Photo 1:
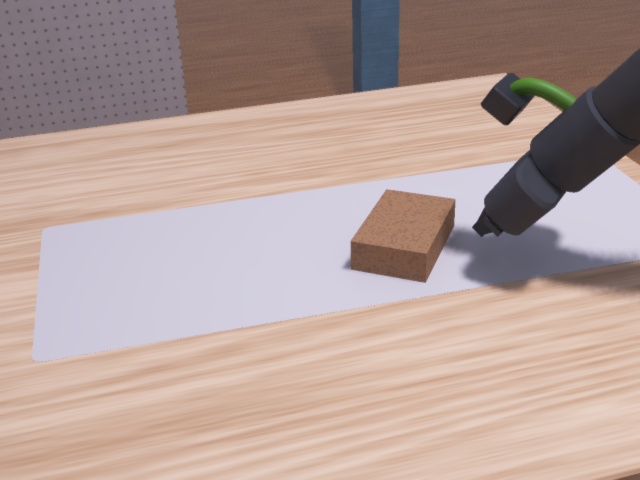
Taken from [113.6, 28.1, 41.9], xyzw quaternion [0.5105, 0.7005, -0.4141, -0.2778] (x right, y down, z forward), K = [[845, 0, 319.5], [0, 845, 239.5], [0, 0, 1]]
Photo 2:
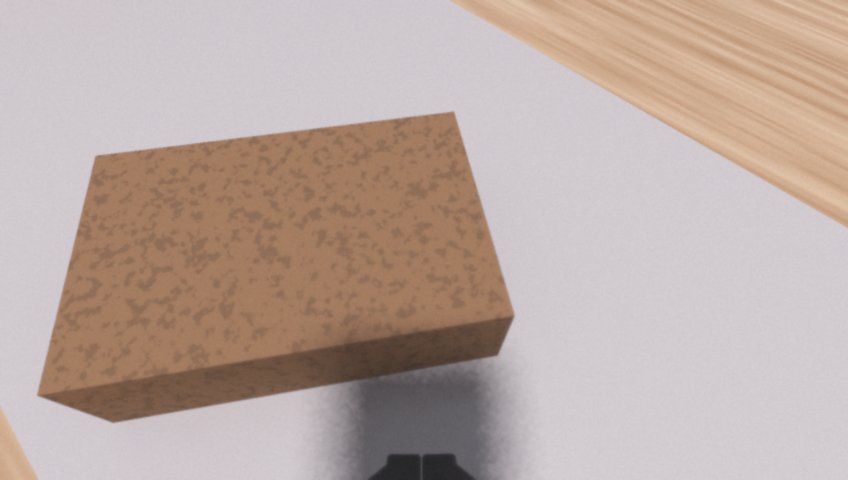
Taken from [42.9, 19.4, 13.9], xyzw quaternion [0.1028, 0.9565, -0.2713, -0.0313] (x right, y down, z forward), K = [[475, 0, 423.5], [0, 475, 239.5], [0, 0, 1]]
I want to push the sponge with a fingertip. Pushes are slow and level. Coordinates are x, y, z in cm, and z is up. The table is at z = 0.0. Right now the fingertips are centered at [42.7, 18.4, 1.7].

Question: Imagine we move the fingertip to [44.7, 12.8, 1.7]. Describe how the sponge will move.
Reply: It slides along with almost no turn.

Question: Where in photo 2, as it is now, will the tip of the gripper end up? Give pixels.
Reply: [312, 281]

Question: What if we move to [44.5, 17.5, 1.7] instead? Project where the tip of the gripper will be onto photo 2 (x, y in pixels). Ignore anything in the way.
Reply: [339, 457]

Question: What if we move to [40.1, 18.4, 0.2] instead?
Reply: [519, 462]
